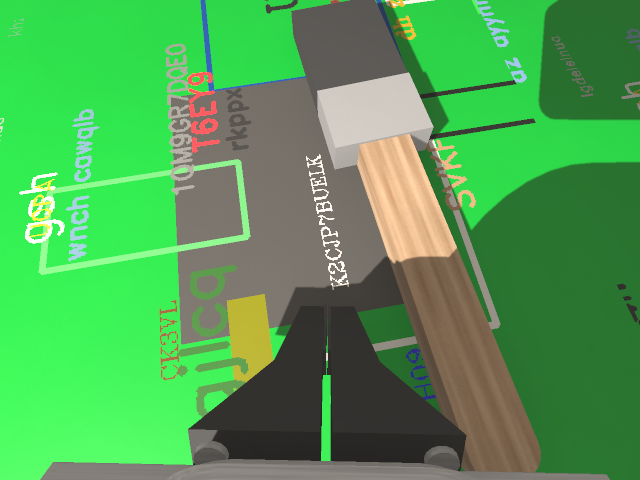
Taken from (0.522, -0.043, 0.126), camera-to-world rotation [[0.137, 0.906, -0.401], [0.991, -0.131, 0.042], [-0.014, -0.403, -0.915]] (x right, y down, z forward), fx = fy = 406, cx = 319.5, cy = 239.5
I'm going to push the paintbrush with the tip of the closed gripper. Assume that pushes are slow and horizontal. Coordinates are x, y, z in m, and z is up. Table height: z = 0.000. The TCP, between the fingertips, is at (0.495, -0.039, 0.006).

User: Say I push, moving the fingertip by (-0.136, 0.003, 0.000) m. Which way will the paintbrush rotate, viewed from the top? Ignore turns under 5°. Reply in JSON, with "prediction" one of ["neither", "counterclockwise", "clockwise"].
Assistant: {"prediction": "neither"}

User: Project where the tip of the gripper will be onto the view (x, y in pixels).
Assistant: (289, 7)

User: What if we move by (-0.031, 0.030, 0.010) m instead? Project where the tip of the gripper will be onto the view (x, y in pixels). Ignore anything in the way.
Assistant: (407, 197)

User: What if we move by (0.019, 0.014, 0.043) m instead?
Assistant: (416, 353)

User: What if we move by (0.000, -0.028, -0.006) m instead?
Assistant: (235, 334)

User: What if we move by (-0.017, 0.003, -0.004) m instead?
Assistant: (327, 266)
